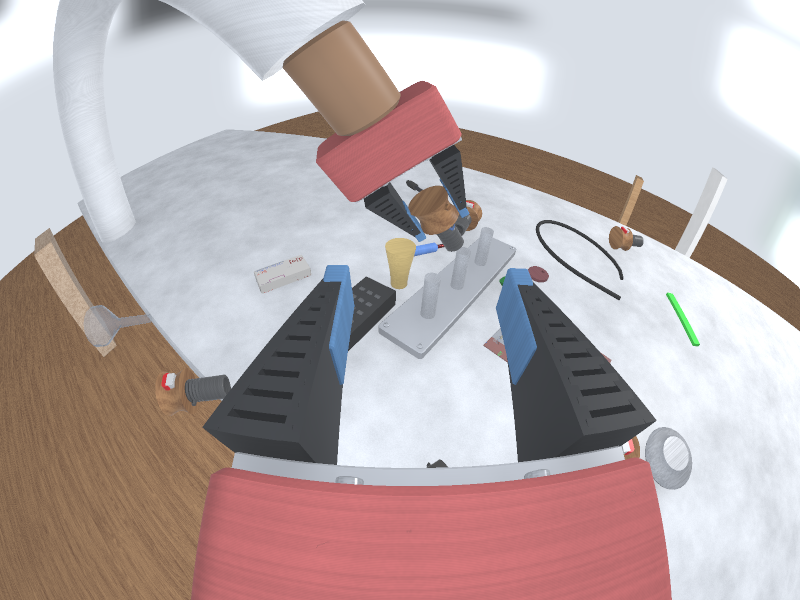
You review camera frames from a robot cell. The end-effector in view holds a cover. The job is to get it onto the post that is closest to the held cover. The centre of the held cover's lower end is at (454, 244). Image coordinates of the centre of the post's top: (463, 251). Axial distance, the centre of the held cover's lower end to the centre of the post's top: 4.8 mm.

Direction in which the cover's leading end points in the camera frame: [0.50, 0.52, 0.69]
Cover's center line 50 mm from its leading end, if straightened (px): (462, 192)
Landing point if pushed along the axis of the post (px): (454, 248)

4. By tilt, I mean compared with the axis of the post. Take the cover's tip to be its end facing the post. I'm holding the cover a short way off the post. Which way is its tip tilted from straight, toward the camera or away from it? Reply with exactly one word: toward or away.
away

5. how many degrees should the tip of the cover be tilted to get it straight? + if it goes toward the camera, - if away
+17°

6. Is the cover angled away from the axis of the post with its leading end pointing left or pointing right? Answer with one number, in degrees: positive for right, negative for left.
29

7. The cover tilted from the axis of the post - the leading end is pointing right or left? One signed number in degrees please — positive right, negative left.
29
